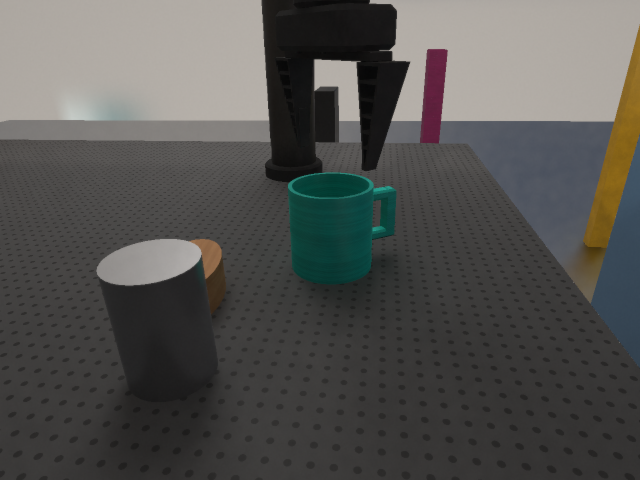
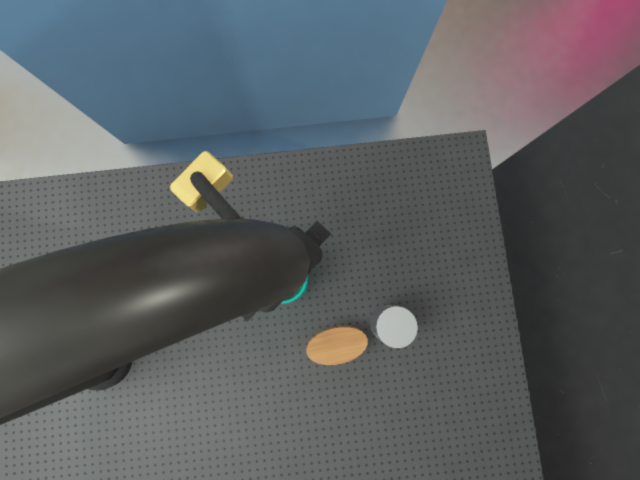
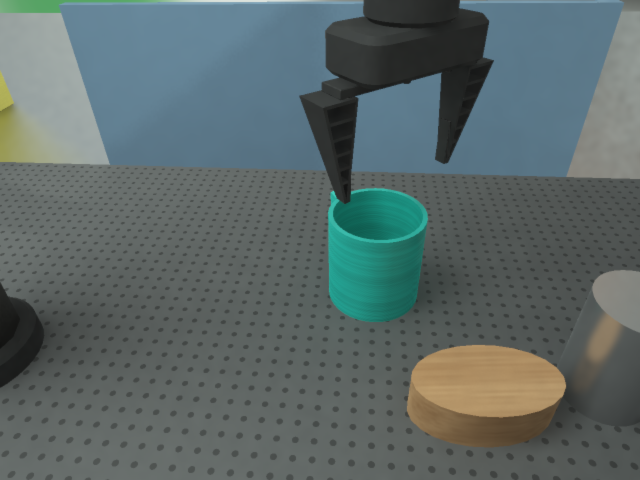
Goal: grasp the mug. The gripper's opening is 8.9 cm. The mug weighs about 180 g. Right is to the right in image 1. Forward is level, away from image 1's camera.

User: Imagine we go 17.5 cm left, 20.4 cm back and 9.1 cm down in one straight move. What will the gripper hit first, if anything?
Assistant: Nothing
